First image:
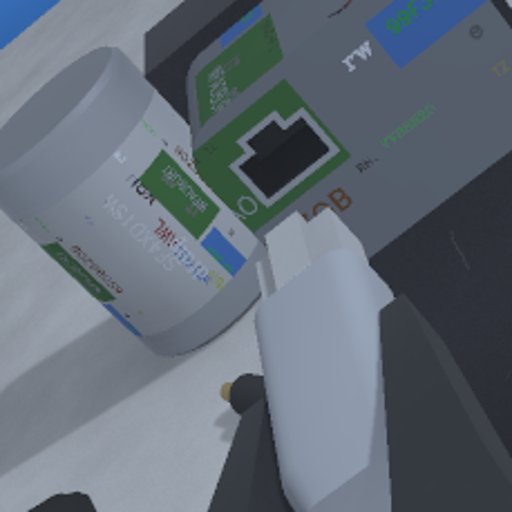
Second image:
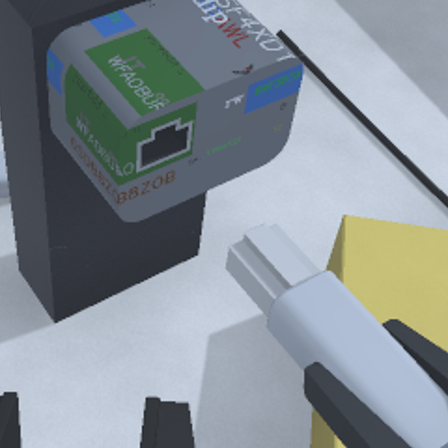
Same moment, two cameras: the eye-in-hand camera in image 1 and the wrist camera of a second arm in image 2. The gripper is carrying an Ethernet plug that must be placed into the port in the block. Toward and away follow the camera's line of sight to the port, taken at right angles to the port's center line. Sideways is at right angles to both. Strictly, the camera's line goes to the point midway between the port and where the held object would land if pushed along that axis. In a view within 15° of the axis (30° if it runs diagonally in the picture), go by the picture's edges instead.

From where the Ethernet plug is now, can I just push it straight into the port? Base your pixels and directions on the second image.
Yes. It's lined up and straight, so slide it straight in.
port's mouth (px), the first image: (284, 158)
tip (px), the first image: (308, 252)
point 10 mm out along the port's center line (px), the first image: (291, 185)
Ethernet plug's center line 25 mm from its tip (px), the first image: (335, 352)
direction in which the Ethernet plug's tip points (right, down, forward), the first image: [-0.14, -0.46, 0.88]
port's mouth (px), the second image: (164, 146)
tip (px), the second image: (250, 245)
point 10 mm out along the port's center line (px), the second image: (190, 176)
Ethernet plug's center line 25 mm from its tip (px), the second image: (331, 336)
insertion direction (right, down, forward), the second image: [-0.55, -0.69, 0.48]
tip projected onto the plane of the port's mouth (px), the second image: (164, 146)
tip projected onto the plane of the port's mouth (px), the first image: (284, 158)
